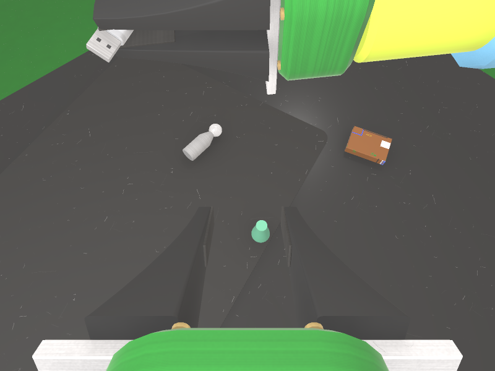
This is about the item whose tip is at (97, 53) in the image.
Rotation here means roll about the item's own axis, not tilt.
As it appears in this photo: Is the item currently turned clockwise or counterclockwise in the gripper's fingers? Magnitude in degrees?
Clockwise, 31 degrees
